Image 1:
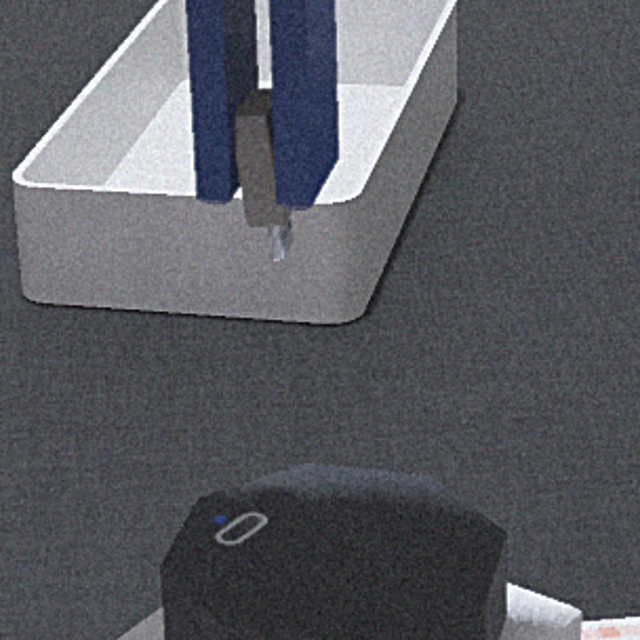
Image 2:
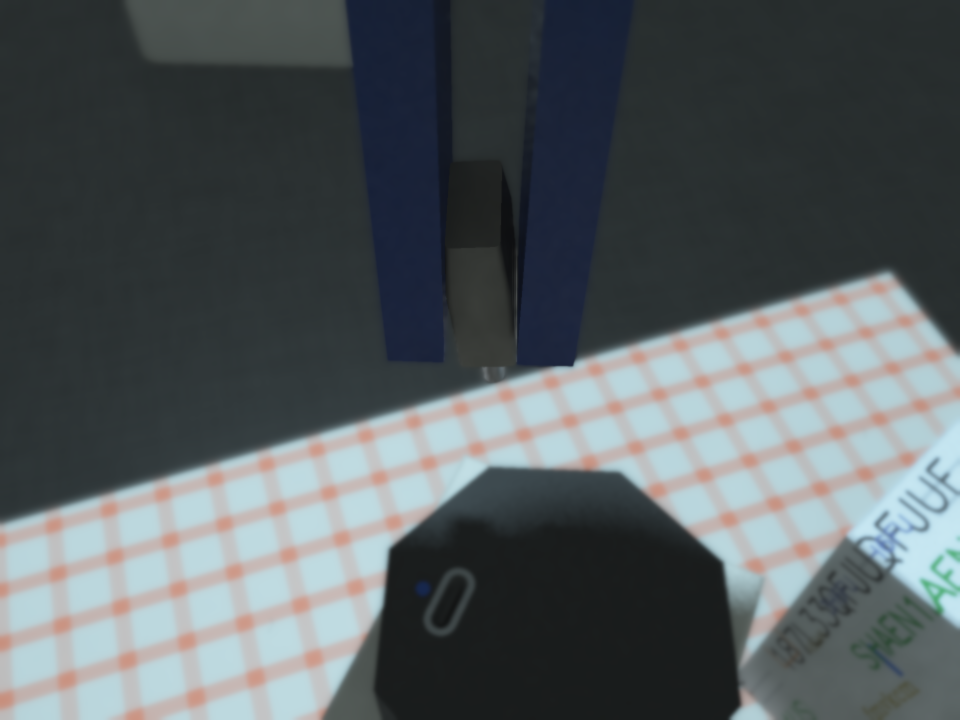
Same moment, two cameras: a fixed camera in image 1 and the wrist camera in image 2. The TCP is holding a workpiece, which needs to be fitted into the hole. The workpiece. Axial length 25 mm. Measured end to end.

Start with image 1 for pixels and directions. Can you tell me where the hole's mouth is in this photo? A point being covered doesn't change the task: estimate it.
(241, 528)
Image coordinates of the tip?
(282, 249)
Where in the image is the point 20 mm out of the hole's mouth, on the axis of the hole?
(236, 417)
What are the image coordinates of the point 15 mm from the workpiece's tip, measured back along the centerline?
(267, 162)
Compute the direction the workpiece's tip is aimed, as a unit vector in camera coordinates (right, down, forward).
[0.19, 0.90, 0.40]
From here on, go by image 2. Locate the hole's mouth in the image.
(449, 601)
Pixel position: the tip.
(494, 353)
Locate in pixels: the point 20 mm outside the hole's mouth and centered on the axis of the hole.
(447, 542)
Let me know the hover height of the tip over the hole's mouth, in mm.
43.6
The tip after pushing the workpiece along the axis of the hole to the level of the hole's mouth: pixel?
(487, 522)
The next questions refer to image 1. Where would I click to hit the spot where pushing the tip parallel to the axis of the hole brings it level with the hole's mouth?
(291, 492)
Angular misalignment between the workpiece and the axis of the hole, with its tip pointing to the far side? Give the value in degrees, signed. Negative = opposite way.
+2
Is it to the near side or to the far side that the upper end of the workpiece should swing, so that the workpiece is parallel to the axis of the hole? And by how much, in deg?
2° to the far side
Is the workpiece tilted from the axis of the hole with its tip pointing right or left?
Right
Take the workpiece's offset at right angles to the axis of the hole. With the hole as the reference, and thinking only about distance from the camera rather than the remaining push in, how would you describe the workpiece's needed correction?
Closer to the camera
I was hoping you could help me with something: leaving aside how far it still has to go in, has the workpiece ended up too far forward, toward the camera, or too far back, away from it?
back
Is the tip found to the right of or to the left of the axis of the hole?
Right
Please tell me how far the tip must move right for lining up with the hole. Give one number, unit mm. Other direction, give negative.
-8.3
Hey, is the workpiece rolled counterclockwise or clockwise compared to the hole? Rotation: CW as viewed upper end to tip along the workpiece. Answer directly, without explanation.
Counterclockwise
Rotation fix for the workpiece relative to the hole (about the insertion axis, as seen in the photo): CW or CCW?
CW
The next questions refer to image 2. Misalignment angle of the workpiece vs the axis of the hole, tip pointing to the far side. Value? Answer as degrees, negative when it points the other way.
+3
